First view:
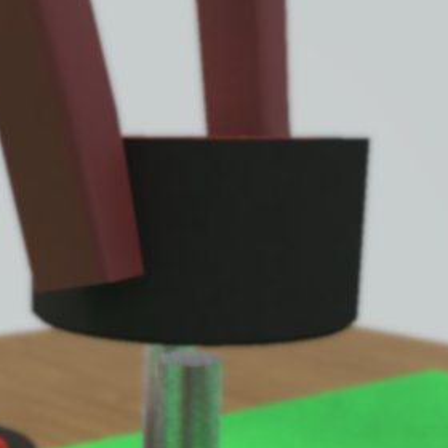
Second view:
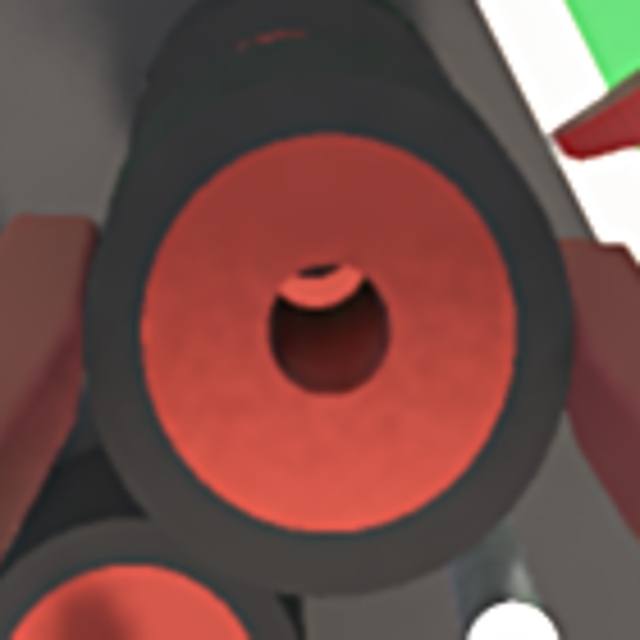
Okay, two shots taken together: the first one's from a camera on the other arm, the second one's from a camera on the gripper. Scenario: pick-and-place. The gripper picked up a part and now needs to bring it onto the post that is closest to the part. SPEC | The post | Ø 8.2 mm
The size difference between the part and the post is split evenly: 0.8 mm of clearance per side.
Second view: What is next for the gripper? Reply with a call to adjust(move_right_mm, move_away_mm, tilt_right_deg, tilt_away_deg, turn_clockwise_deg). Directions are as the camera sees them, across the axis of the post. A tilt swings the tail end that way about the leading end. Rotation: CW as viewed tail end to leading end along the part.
adjust(-0.2, 0.2, 0, 0, 0)
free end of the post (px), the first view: (189, 358)
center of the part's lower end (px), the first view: (191, 315)
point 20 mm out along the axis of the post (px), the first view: (193, 194)
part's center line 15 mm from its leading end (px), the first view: (195, 190)
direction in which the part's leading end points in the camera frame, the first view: [0.00, 0.97, 0.23]
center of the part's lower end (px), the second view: (315, 249)
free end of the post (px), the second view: (311, 234)
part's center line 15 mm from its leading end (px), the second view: (324, 303)
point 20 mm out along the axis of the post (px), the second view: (322, 304)
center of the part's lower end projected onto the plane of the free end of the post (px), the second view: (312, 232)
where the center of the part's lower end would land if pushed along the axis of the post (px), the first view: (190, 359)
